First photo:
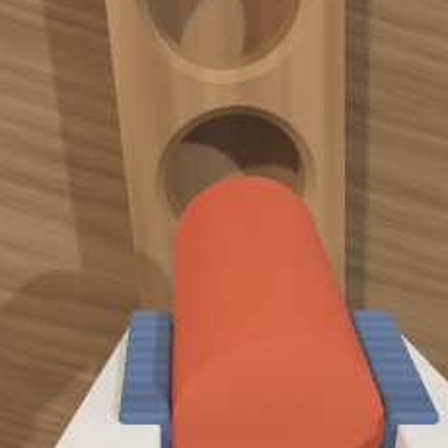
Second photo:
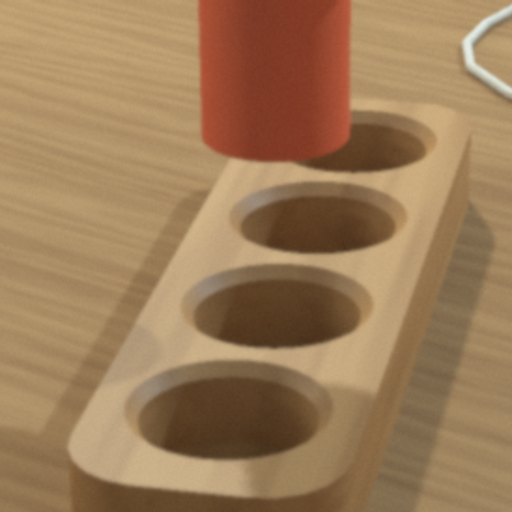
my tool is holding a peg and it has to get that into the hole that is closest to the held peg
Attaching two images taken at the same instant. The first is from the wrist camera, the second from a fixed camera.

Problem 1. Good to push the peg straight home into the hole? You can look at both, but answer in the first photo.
Yes. It's lined up and straight, so push it straight in.
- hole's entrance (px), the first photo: [235, 187]
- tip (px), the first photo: [245, 244]
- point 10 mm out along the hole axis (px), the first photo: [238, 204]
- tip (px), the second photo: [275, 133]
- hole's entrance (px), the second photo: [276, 304]
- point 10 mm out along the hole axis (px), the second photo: [276, 248]
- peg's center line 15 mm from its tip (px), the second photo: [274, 41]
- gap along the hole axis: 30 mm
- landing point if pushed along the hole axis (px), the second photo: [276, 304]
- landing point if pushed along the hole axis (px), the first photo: [235, 187]
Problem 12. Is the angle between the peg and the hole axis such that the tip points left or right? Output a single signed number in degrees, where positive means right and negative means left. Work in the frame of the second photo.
0.0
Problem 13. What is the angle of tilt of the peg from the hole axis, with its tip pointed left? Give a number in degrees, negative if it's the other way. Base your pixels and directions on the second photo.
0.0
